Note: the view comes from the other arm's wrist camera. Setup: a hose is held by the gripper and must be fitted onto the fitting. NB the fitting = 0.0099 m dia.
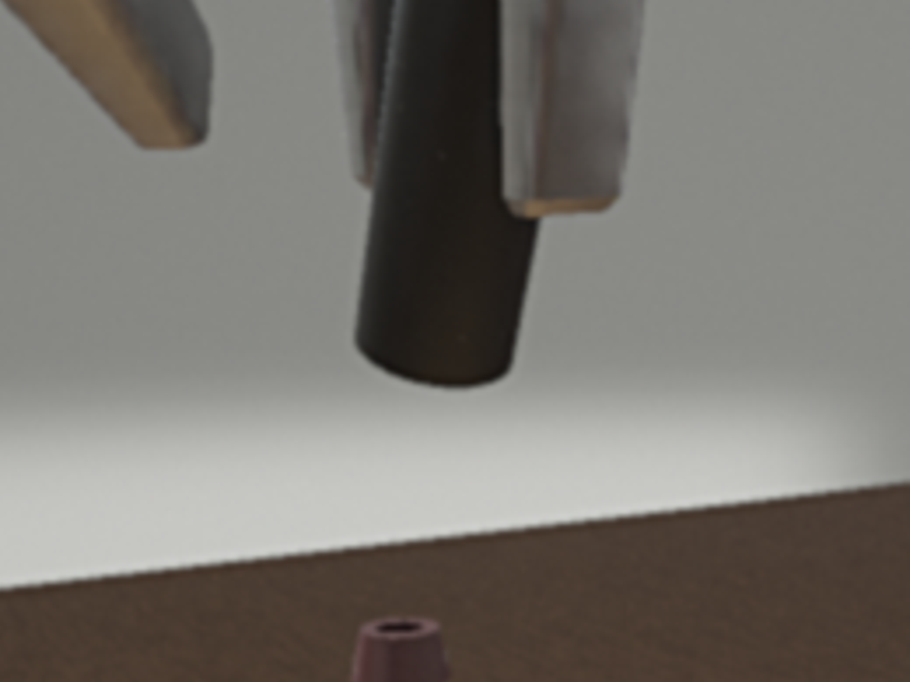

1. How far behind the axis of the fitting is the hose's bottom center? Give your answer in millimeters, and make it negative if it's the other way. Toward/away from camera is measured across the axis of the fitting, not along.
3
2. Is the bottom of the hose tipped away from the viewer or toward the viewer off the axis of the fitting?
away
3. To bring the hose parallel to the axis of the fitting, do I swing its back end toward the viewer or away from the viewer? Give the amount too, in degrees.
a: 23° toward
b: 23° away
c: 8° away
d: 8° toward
b
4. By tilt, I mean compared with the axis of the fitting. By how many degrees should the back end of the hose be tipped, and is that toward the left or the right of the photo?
10°, toward the left.
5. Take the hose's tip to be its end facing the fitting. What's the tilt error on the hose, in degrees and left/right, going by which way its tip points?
10° left
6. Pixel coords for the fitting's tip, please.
[399, 627]
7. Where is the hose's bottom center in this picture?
[433, 351]
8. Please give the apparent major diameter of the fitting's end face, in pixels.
78 px
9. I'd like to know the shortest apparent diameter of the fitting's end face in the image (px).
19 px
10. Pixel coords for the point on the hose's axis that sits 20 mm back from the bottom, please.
[465, 152]
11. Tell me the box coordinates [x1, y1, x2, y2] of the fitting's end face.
[360, 618, 438, 637]
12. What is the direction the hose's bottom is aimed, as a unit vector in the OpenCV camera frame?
[-0.22, 0.80, 0.56]
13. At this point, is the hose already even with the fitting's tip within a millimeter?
no
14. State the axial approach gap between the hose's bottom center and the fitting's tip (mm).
27 mm
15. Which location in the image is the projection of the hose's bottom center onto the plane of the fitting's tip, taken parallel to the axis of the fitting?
[443, 619]
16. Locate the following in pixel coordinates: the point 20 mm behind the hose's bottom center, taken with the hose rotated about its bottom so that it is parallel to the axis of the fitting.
[425, 137]
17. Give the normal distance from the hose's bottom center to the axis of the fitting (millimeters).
5 mm
